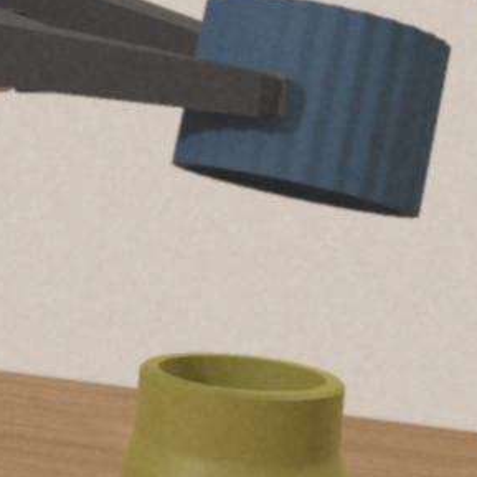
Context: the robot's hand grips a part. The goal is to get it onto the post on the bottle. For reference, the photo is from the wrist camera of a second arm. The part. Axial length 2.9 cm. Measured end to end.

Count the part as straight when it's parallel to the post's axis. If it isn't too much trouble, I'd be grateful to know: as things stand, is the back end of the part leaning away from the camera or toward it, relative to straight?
Away
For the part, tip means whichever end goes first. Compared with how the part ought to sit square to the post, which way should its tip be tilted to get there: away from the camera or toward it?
Away from the camera
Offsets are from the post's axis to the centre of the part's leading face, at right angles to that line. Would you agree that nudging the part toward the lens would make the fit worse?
Yes
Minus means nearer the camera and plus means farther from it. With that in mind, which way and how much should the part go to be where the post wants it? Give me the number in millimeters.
+18 mm
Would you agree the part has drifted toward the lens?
Yes
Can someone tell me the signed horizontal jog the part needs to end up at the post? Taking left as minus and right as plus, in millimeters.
-6 mm
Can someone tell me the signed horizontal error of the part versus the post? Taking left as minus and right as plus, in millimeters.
+6 mm
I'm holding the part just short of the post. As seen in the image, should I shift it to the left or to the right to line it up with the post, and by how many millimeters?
To the left, 6 mm
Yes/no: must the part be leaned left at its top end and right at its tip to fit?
yes
